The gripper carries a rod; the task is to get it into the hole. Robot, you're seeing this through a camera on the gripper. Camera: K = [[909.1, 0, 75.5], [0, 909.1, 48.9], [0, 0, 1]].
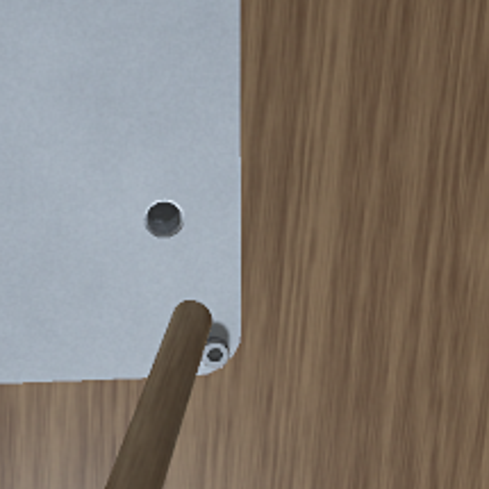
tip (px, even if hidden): (193, 315)
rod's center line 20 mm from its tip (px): (169, 385)
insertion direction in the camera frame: [0.00, -0.21, 0.98]
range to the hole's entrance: 17.8 cm
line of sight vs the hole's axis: 23°
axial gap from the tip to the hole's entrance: 29.4 mm
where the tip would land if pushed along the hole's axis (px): (174, 240)
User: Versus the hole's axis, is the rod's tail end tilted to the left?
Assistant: yes
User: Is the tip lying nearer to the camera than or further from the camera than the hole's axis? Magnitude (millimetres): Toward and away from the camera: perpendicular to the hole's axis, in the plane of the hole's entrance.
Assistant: further, 4.8 mm
